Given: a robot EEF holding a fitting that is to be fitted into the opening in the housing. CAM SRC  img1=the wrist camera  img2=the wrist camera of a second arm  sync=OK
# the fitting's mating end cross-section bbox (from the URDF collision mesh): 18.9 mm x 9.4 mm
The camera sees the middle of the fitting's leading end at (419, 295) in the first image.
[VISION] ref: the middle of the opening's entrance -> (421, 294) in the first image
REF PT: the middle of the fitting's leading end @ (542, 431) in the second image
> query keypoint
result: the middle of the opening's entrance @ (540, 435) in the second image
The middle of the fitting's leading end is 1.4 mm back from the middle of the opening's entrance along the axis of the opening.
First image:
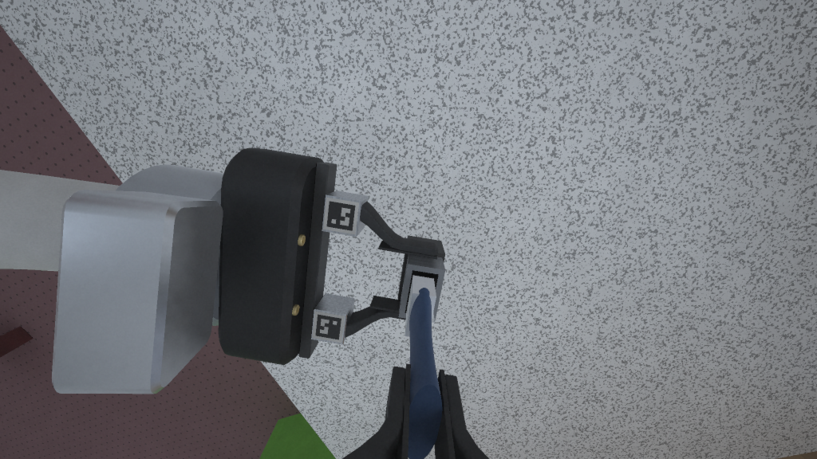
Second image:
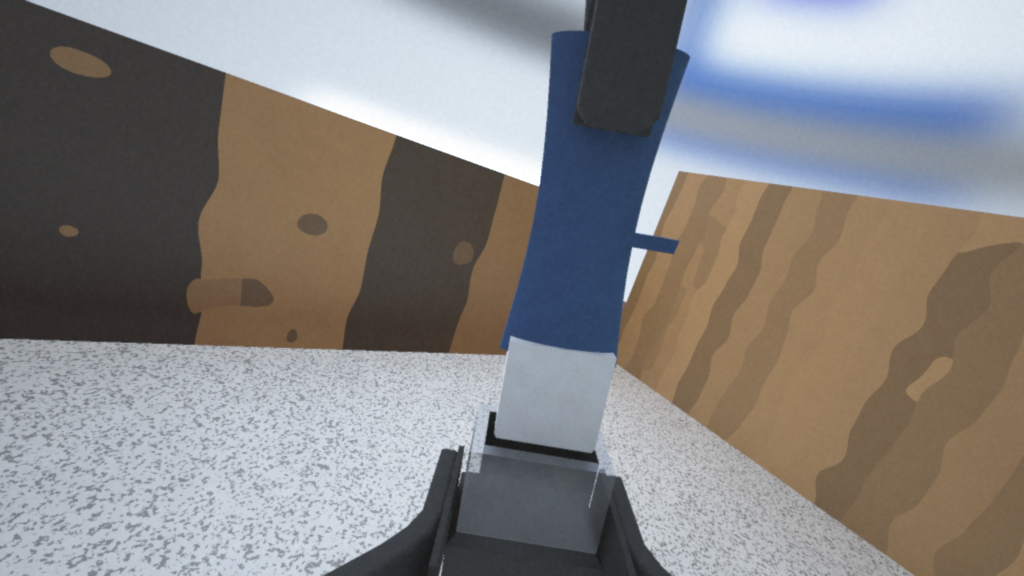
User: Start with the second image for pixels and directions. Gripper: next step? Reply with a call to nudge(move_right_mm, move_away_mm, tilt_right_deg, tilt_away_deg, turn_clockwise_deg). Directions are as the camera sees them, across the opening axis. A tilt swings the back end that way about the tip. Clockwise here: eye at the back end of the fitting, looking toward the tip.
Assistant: nudge(-0.2, 0.8, 0, 0, 0)
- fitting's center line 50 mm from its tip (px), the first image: (421, 369)
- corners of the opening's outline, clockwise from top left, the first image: (412, 270), (438, 274), (430, 317), (404, 313)
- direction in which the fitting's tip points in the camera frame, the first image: [0.03, -0.23, 0.97]
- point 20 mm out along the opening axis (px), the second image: (559, 342)
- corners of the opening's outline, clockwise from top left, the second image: (489, 411), (588, 427), (599, 463), (484, 444)
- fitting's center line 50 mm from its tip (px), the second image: (595, 171)
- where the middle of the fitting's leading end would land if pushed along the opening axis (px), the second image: (541, 437)
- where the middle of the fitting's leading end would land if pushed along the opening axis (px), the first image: (419, 294)
